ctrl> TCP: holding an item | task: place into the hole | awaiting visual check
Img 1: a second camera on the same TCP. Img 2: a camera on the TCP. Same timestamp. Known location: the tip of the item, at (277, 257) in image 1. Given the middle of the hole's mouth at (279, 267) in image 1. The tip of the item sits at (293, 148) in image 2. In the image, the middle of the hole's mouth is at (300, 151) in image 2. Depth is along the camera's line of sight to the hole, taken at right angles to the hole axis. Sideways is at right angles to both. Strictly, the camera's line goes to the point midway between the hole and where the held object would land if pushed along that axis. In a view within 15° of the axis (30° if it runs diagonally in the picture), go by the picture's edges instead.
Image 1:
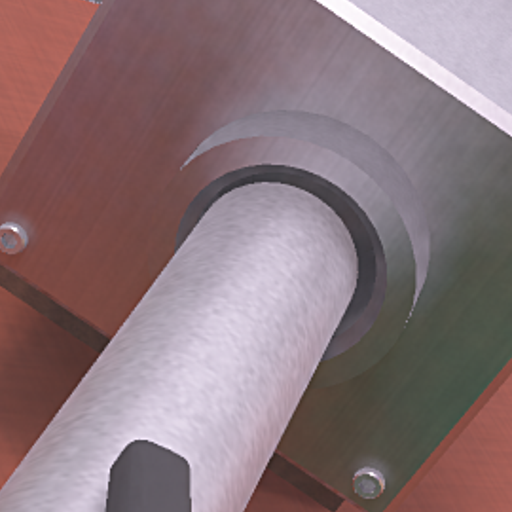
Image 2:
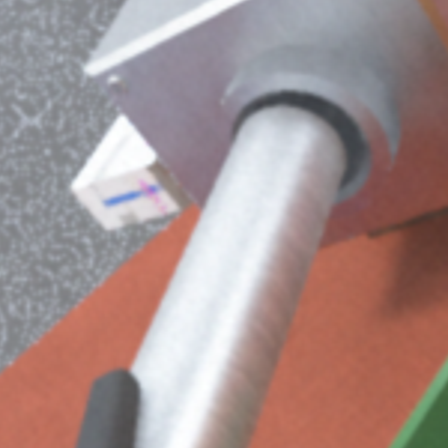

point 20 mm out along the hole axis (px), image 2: (272, 223)
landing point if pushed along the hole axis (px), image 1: (278, 256)
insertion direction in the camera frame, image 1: [0.27, -0.46, 0.85]
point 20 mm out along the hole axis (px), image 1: (234, 341)
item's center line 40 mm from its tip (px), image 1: (179, 416)
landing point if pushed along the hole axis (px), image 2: (293, 147)
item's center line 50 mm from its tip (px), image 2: (213, 349)
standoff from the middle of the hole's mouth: 0.2 mm

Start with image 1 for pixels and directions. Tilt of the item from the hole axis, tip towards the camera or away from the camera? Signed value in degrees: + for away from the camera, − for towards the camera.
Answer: 0

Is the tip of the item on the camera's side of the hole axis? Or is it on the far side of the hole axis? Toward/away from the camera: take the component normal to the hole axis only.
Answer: camera's side

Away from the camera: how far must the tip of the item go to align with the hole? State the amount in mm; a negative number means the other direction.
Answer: 1.2
